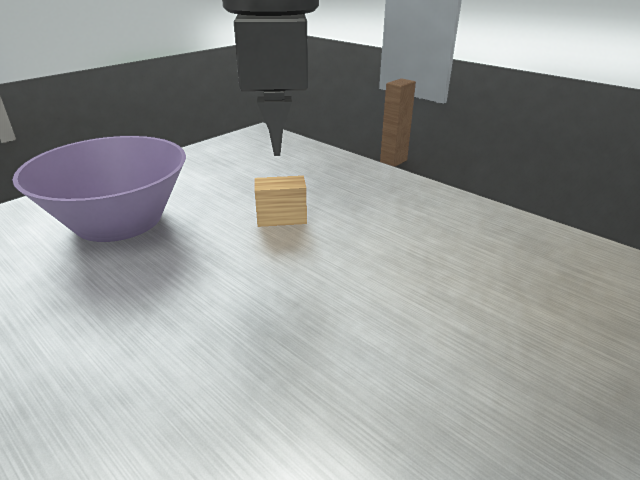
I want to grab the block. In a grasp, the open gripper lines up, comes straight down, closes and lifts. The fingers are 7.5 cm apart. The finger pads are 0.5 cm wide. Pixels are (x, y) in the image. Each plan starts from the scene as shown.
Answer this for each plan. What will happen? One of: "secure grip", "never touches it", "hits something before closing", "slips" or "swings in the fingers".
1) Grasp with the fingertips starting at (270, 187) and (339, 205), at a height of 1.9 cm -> slips
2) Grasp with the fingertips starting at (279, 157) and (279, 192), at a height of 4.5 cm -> never touches it
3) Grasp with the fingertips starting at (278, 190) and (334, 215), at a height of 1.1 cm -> slips
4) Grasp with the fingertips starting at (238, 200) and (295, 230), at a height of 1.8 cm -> slips
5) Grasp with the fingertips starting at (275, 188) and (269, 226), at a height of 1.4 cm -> secure grip
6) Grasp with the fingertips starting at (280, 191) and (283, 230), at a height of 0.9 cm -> secure grip
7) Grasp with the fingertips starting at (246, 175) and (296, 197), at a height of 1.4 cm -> hits something before closing
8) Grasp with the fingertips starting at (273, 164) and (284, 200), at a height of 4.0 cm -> never touches it
